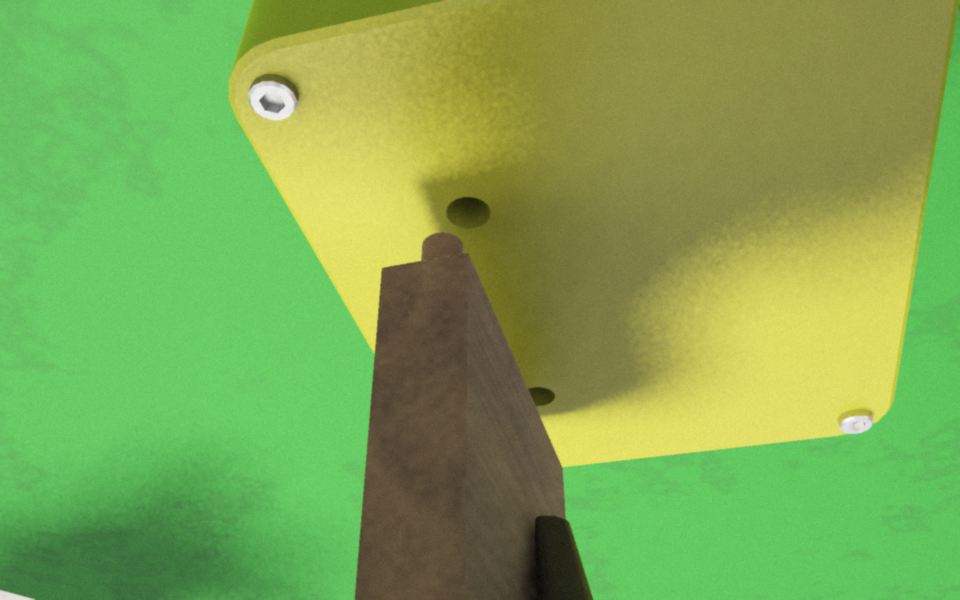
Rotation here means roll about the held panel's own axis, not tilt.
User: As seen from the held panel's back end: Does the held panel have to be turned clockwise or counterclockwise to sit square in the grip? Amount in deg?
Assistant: clockwise, 15°
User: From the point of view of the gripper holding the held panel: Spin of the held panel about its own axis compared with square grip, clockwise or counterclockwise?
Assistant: counterclockwise
